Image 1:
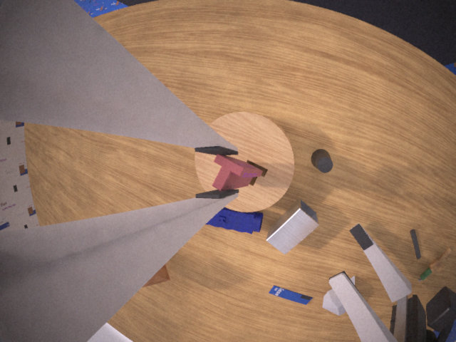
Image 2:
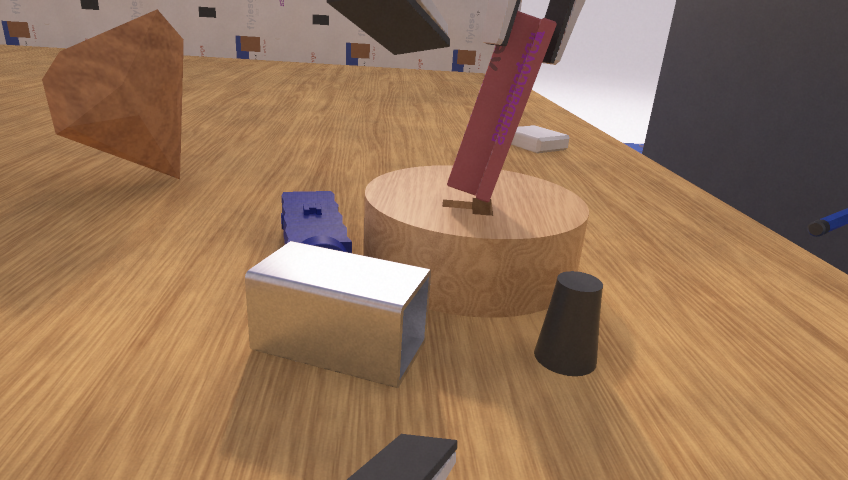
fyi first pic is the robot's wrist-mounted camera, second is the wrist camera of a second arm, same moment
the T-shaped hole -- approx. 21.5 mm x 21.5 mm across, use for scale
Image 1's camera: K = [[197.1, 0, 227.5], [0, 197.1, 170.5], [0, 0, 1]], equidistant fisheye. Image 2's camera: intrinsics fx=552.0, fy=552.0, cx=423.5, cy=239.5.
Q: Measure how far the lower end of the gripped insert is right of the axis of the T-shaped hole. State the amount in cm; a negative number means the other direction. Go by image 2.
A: -0.06

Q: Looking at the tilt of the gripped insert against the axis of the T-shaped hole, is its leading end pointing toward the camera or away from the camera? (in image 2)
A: toward

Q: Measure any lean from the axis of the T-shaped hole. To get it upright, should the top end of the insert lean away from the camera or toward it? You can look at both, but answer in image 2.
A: toward

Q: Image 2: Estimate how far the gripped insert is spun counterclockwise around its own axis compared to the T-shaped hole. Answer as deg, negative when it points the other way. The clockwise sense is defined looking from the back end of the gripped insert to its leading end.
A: -1

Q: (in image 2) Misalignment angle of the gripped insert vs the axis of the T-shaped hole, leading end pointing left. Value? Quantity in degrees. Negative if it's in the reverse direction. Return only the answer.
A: 14

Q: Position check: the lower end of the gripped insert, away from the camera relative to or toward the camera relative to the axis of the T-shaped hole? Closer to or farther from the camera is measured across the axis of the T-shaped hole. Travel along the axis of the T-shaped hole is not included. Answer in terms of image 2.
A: away

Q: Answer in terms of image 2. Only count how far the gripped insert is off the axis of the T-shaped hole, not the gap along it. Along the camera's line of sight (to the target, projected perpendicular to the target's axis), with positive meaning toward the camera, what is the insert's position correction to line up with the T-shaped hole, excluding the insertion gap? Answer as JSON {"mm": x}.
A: {"mm": 2.3}
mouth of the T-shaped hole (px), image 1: [253, 174]
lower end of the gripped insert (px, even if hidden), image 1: [249, 175]
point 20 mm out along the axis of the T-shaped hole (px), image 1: [248, 180]
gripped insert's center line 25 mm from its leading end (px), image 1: [243, 175]
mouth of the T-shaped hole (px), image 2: [467, 205]
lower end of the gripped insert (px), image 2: [467, 191]
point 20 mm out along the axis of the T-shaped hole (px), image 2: [471, 159]
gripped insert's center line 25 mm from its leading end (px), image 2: [487, 136]
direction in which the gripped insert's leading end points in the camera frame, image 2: [-0.32, 0.90, 0.28]
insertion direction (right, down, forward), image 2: [-0.06, 0.92, 0.39]
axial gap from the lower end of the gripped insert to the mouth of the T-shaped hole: 0.53 cm
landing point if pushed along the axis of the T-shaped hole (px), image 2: [466, 203]
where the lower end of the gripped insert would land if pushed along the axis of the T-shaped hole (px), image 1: [250, 173]
